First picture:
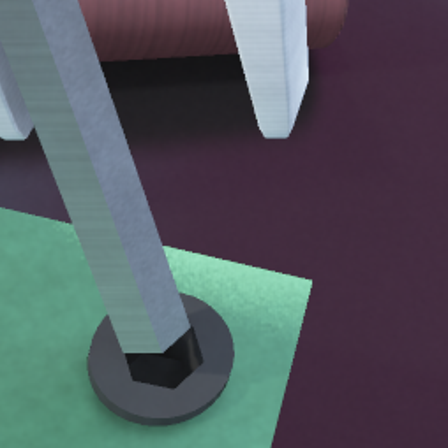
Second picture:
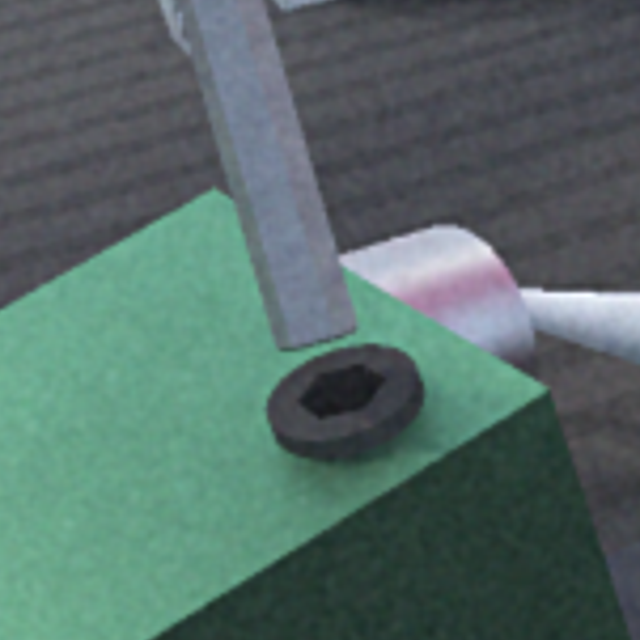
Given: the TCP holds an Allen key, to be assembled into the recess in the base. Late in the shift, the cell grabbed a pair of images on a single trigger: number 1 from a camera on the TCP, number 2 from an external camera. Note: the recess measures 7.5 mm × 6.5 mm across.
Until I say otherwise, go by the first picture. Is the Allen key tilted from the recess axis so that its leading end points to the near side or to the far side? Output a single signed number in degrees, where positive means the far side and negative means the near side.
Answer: -15

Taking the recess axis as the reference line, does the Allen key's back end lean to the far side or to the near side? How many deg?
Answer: Far side, 15 degrees

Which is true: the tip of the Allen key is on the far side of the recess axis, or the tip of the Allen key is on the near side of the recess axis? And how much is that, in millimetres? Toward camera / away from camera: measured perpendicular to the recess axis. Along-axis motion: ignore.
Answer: Far side, 0.2 mm

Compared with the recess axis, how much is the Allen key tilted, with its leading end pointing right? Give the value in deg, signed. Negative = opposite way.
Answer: 23

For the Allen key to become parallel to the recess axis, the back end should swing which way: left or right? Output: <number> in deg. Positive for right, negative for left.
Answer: 23
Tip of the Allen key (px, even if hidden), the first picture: (153, 330)
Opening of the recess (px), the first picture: (163, 353)
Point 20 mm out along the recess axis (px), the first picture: (191, 256)
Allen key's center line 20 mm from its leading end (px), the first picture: (95, 171)
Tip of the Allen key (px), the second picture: (319, 342)
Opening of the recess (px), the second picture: (341, 391)
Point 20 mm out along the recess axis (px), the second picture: (264, 180)
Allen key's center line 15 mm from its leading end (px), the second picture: (266, 161)
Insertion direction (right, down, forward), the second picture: [0.34, 0.88, 0.34]
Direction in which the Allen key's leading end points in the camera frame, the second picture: [0.27, 0.96, -0.12]
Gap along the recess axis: 4.1 mm
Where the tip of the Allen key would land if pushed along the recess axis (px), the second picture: (334, 384)
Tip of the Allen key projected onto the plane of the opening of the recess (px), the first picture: (148, 348)
